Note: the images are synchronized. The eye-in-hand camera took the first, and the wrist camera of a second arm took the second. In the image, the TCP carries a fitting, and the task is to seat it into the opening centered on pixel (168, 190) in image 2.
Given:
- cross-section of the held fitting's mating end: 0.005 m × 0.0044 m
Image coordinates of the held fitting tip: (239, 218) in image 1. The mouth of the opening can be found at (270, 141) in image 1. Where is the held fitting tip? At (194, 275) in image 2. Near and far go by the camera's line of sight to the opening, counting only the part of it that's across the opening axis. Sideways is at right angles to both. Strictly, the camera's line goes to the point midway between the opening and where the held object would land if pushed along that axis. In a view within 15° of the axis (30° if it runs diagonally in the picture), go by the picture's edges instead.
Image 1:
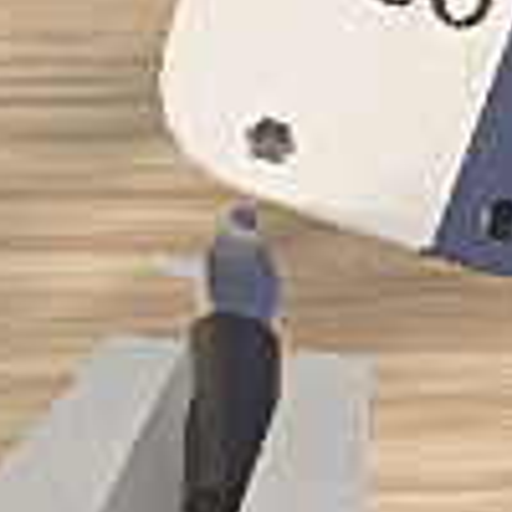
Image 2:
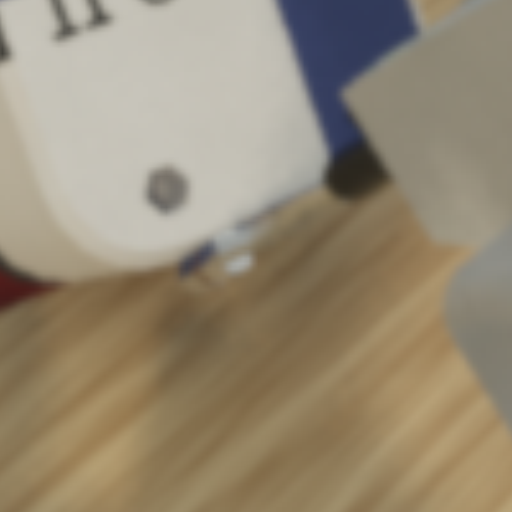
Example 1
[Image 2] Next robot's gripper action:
Swing the fitting's rear end 12° toward the bottom of the picture and 5° nearer to the camera, pivoting on its leading end. Move the fitting 10 mm toward the top of the picture and 1 mm nearer to the camera. Then guide it straight in.
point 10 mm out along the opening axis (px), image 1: (254, 180)
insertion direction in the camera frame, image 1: [0.08, -0.50, 0.86]
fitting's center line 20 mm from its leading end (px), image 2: (278, 222)
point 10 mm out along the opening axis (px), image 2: (204, 180)
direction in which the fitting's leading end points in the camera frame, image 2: [-0.42, 0.15, 0.90]
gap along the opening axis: 1 mm
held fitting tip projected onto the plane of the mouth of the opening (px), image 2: (192, 275)
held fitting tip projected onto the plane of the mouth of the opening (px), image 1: (240, 216)
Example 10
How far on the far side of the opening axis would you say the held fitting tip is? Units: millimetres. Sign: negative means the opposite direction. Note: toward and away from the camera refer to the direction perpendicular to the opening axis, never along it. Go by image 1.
10
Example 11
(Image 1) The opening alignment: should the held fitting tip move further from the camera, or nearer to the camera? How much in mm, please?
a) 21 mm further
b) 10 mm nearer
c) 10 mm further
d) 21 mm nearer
b
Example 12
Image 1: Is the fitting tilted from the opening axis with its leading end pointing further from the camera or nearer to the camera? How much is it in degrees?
11° further
